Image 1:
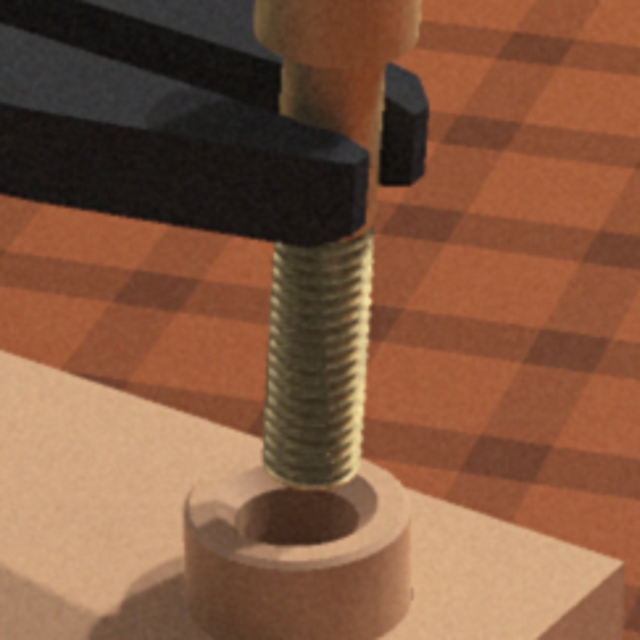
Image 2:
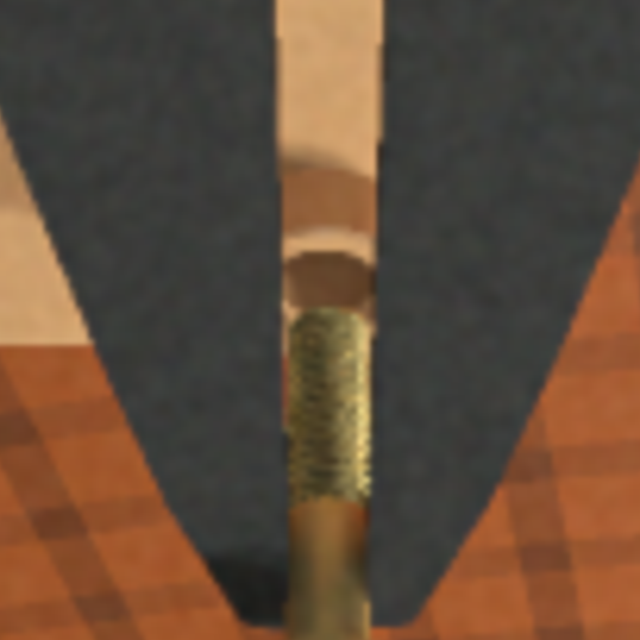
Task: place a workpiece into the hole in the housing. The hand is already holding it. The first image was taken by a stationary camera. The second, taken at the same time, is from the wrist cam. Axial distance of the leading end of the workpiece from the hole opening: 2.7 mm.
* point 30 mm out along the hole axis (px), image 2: (320, 619)
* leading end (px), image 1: (310, 466)
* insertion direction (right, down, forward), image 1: [0.03, 0.86, 0.51]
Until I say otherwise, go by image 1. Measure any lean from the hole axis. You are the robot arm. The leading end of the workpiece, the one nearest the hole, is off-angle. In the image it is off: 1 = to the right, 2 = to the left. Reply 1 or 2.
2
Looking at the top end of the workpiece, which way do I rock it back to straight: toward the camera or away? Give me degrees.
Away from the camera, 2°
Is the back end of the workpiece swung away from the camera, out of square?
No
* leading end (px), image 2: (328, 327)
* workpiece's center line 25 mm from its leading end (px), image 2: (327, 612)
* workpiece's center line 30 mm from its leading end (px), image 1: (336, 19)
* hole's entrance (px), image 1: (296, 503)
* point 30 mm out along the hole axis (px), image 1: (286, 53)
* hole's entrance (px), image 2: (324, 294)
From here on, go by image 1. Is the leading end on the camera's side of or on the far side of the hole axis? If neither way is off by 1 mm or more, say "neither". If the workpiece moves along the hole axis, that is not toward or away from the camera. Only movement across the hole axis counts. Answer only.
neither
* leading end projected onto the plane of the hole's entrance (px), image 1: (311, 504)
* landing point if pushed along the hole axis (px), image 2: (328, 301)
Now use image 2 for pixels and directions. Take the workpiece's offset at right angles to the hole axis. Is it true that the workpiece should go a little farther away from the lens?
No
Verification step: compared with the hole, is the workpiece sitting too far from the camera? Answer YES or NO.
YES
